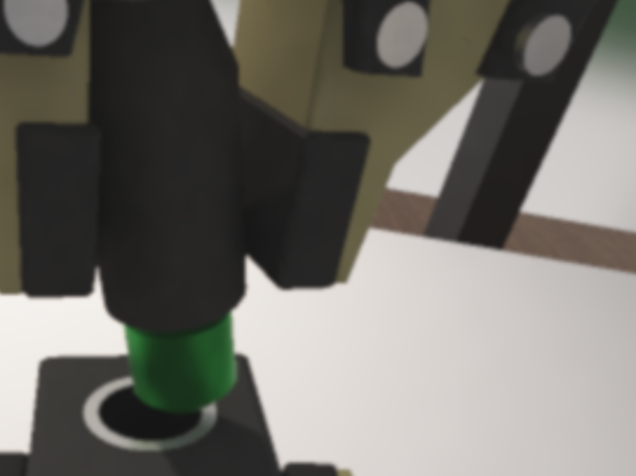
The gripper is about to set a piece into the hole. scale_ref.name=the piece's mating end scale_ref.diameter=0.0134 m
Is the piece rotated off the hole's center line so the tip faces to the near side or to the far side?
Far side

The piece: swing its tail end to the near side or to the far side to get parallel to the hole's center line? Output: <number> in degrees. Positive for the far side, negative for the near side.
3

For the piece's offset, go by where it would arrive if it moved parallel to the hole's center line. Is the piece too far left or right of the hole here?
right

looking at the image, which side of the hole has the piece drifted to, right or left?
right

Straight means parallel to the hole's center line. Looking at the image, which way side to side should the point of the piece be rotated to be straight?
Left
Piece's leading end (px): [185, 391]
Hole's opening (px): [150, 411]
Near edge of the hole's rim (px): [148, 442]
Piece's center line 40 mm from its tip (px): [145, 34]
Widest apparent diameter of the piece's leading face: 71 px
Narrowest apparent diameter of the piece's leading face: 41 px
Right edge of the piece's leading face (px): [221, 388]
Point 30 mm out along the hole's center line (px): [150, 172]
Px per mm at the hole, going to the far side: 4.2
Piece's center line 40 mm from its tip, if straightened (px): [200, 26]
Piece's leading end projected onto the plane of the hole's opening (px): [184, 409]
